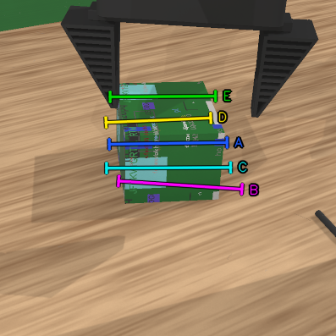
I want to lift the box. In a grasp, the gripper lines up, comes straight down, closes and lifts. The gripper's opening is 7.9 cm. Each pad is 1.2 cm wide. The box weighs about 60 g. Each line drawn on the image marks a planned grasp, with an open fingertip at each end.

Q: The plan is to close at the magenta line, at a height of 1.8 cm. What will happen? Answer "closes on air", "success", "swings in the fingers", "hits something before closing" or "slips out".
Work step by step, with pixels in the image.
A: Open fingertips: (118, 181) and (241, 189)
Way in: clear.
The fingers overlap it by 3.3 cm from their tips.
They meet a corner or a slope.
That's too steep for friction to hold.
Answer: slips out
